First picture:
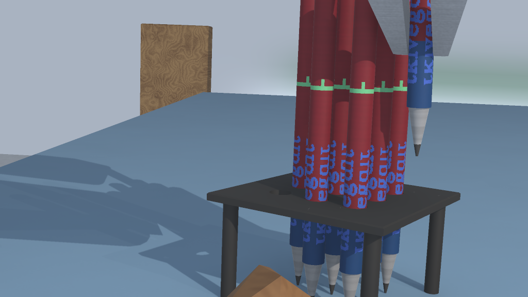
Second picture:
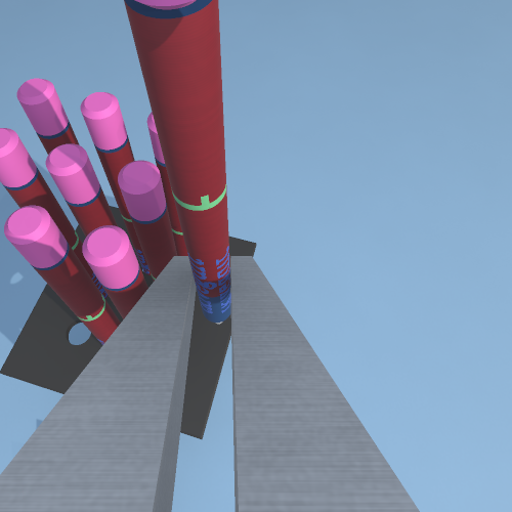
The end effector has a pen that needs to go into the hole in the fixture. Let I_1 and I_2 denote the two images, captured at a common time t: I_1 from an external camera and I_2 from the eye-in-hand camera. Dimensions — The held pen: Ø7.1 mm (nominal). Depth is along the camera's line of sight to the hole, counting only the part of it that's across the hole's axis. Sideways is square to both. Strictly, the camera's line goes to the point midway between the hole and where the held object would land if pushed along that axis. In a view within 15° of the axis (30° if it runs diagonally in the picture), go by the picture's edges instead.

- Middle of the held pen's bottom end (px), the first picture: (416, 156)
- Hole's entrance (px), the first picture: (280, 192)
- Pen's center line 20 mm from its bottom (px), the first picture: (419, 88)
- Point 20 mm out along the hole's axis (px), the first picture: (283, 130)
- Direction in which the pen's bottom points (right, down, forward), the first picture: [0.00, 0.98, 0.18]
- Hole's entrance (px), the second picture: (78, 332)
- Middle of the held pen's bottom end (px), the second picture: (219, 323)
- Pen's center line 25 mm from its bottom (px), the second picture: (214, 293)
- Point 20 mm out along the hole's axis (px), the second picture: (56, 310)
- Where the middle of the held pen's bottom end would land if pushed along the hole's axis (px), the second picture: (219, 340)
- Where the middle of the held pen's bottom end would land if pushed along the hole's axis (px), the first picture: (413, 208)
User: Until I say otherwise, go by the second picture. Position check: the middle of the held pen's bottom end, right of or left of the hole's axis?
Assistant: Right
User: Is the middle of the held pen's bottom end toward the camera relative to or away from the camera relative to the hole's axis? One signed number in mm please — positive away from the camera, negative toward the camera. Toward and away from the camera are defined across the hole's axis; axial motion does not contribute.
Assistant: -24
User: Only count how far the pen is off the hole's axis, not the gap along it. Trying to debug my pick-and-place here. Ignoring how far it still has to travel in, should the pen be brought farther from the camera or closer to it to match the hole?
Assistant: Farther
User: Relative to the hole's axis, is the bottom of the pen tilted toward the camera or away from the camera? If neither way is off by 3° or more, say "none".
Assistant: none
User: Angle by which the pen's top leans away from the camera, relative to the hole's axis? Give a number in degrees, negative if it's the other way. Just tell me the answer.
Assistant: -1
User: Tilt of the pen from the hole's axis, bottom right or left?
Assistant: Right
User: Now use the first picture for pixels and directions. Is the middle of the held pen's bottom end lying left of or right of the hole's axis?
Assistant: Right
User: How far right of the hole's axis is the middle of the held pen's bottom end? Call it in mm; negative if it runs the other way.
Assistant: 41
